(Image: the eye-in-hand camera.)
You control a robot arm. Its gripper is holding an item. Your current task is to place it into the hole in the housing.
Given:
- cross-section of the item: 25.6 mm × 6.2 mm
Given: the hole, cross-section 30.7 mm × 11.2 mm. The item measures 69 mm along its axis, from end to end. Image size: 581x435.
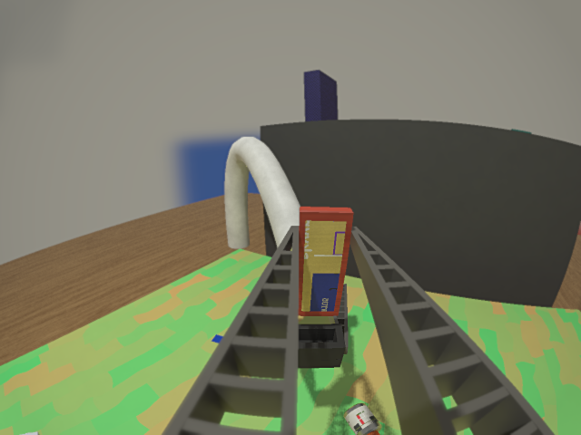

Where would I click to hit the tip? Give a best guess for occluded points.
(316, 313)
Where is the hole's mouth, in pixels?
(311, 335)
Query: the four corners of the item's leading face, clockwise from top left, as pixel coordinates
(297, 310), (335, 310), (336, 315), (297, 315)
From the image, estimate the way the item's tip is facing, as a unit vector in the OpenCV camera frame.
[-0.01, 0.93, 0.37]
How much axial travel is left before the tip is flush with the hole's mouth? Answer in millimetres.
11.8 mm
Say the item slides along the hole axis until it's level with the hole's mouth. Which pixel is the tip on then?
(315, 325)
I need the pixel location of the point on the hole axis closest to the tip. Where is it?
(313, 323)
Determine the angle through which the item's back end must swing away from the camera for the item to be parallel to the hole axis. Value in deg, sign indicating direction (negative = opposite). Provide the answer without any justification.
0
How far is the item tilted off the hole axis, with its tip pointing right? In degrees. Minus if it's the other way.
0
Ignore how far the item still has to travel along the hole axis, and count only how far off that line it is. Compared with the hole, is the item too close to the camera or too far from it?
Too far
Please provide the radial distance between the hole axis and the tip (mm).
8.8 mm
